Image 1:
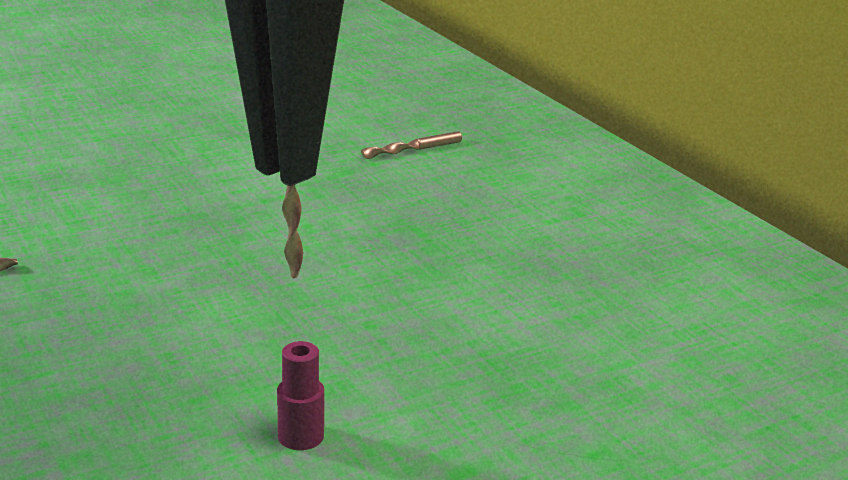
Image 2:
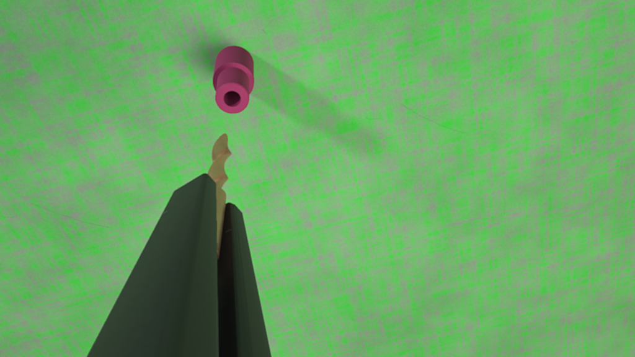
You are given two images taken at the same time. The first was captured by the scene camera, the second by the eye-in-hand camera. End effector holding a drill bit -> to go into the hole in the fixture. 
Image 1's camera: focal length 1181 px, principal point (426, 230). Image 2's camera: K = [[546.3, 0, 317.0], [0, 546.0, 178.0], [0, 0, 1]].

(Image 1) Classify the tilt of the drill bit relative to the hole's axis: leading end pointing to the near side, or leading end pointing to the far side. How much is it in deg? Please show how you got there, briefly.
Leading end at (294, 274)
30 mm back along its center line: (291, 196)
If it were straight, that would be at (293, 197)
The difference has a component of 1.4 px to the far side
At about 1.29 px/mm, that's 1.4 / 1.29 = 1.1 mm
Its rear end leans asin(1.1 / 30) = 2° that way, so its leading end points to the near side
Answer: 2° to the near side
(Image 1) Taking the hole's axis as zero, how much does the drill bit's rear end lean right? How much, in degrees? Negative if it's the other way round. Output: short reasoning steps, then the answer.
Leading end at (294, 274)
30 mm back along its center line: (291, 196)
If it were straight, that would be at (293, 197)
The difference has a component of 2.7 px left
At about 2.95 px/mm, that's 2.7 / 2.95 = 0.9 mm
Its rear end leans asin(0.9 / 30) = 2° that way, so its leading end points right
Answer: -2
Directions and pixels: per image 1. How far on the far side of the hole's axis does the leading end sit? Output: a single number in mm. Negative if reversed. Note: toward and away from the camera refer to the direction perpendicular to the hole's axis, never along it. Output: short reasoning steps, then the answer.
Image 1: leading end at (294, 274), hole at (300, 350)
Image 2: leading end at (223, 141), hole at (232, 98)
Let g be the gap along the axis, d the offset away from image 1's camera, and s the offset to the right in image 1
s ≈ -1.8 mm
In image 1 it looks 26.9 mm out along the axis: 0.83 g + 0.55 d = 26.9
In image 2 it looks 15.1 mm out along the axis: 0.41 g - 0.91 d + 0.03 s = 15.1
Solving: g = 33.5 mm, d = -1.6 mm
Answer: -1.6
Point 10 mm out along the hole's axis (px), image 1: (300, 327)
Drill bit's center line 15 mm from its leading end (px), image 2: (220, 161)
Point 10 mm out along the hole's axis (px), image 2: (231, 109)
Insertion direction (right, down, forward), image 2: [-0.10, -0.53, 0.84]
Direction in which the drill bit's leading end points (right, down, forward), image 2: [-0.08, -0.50, 0.86]
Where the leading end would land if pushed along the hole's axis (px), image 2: (227, 102)
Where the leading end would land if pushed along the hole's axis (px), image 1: (295, 353)
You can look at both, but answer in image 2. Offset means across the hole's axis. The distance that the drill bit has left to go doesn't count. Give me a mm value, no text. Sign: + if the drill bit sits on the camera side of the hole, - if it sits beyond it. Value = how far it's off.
-1.6
